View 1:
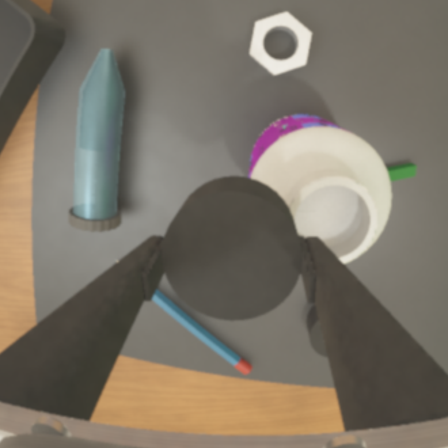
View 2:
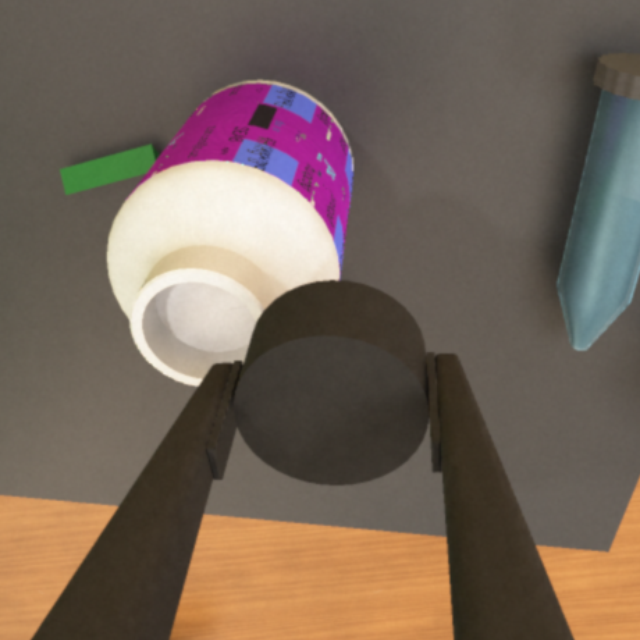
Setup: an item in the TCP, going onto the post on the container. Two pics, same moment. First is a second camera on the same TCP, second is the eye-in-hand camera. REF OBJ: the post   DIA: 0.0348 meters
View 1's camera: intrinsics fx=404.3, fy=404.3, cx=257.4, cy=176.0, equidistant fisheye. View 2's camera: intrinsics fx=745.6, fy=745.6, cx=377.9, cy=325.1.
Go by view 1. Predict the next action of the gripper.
Shift the item 34 mm right and 7 mm to the far side. Then slide it straight on.
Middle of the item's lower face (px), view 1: [235, 235]
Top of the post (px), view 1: [332, 223]
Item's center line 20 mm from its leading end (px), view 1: [231, 258]
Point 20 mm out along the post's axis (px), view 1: [343, 243]
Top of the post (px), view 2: [200, 332]
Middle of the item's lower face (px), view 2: [338, 354]
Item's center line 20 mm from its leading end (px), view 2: [331, 411]
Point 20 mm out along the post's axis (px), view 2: [180, 382]
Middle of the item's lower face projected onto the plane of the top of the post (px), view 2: [341, 326]
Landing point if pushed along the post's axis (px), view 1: [237, 223]
